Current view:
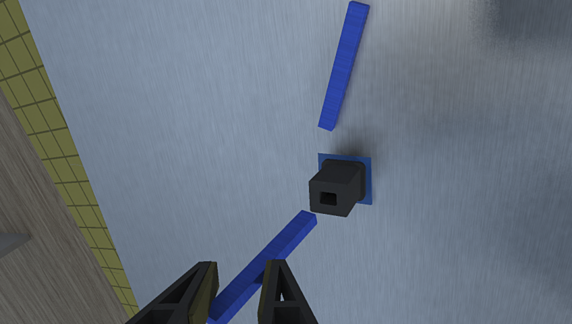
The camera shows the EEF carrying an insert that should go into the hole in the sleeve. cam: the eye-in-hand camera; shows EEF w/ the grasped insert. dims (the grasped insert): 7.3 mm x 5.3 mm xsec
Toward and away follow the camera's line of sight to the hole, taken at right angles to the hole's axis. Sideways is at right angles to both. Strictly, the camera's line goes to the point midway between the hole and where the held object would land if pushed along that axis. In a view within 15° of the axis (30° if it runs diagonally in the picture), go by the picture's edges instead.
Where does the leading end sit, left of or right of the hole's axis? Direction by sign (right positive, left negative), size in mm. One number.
-1.2
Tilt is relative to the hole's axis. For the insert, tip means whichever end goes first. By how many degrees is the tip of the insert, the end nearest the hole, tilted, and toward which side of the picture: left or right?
2.9° to the right
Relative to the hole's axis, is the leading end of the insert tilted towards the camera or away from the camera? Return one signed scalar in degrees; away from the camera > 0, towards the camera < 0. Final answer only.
-18.0
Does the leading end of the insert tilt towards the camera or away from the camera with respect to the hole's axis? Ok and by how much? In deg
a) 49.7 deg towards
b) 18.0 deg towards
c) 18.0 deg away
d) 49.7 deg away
b
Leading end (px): (309, 216)
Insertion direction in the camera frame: [0.43, -0.33, 0.84]
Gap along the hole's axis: 19.2 mm
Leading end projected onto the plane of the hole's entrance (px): (325, 197)
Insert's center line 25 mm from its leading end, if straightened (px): (283, 248)
